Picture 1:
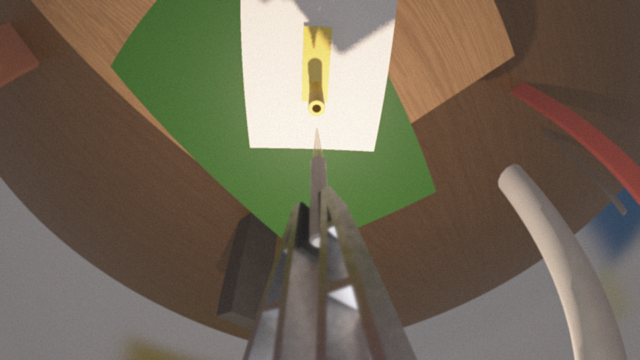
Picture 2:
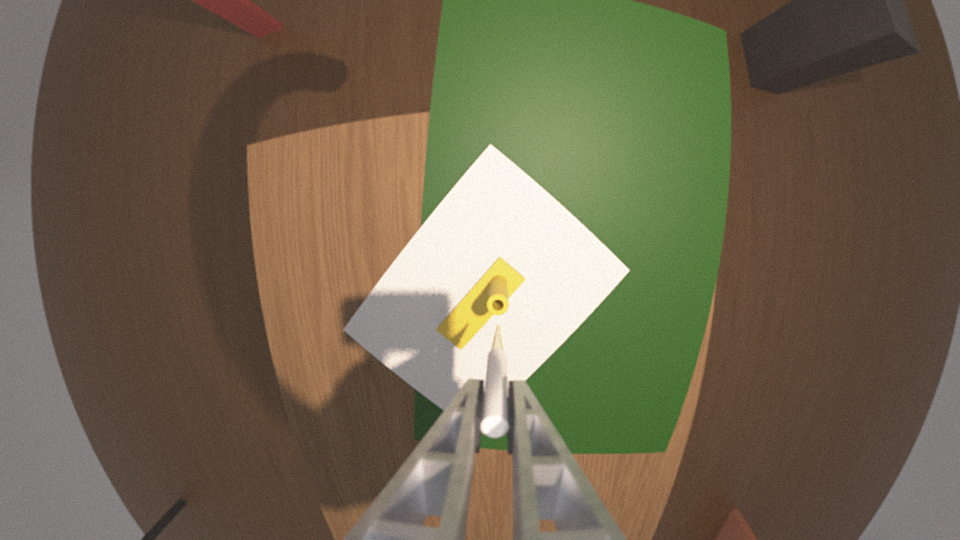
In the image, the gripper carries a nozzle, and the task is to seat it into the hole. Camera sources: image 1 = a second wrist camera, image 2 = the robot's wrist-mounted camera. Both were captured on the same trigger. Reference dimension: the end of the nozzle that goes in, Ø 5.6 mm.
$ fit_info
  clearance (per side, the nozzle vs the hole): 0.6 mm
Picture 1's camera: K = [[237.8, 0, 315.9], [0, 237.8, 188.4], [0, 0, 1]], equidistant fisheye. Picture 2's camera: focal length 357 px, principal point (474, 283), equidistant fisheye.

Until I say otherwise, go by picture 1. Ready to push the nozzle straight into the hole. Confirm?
Yes. It's lined up and straight, so slide it straight in.
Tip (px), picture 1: (316, 128)
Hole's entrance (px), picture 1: (316, 108)
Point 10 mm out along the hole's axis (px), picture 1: (316, 113)
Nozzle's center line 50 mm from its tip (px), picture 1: (318, 179)
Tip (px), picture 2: (497, 325)
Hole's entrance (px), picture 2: (497, 305)
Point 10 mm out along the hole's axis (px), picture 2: (497, 310)
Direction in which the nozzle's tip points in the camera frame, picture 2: [0.07, -0.21, 0.97]
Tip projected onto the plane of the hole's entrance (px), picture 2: (498, 305)
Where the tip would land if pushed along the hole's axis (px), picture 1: (316, 108)
